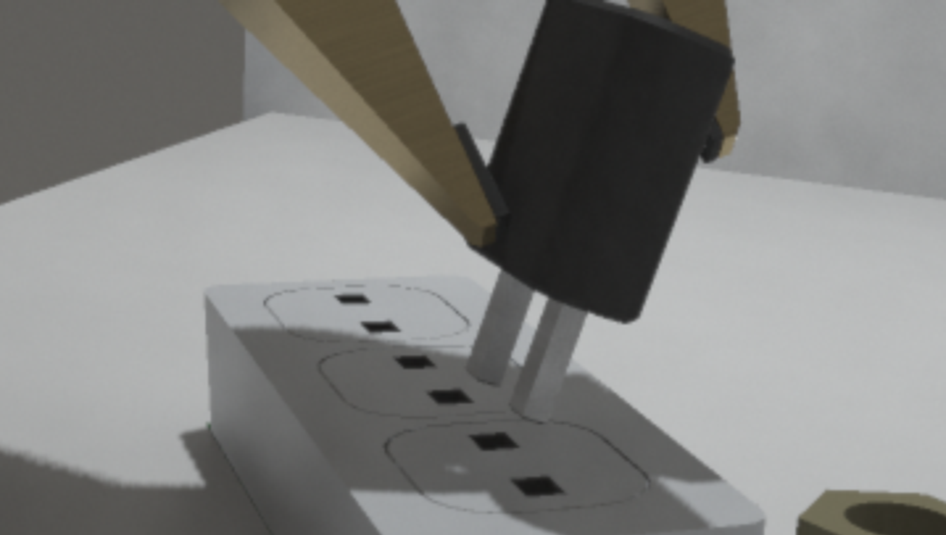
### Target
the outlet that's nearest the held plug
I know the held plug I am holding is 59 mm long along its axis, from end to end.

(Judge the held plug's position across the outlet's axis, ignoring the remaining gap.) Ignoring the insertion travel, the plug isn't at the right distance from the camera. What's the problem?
It's too far from the camera.
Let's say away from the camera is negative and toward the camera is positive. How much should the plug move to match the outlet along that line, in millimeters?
+5 mm
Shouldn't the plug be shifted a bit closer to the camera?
Yes
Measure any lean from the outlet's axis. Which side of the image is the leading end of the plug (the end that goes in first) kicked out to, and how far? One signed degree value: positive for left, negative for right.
19°
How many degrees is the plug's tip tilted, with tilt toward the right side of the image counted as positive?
-19°
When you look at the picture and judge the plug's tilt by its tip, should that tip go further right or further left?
The tip should go further right.
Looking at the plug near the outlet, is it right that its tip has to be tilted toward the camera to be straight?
No
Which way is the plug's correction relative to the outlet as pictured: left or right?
Right
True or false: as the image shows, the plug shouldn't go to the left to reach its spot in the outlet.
True
